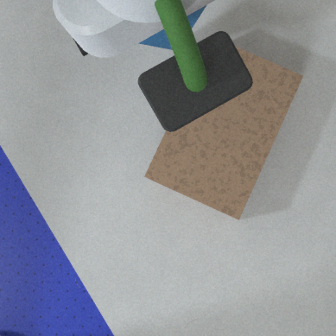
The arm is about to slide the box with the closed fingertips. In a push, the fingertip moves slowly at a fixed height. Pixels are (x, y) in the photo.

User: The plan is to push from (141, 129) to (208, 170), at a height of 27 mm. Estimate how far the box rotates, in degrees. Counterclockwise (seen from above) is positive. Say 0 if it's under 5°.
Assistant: 30

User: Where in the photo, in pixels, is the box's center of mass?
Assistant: (225, 129)

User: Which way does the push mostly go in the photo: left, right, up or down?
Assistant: right
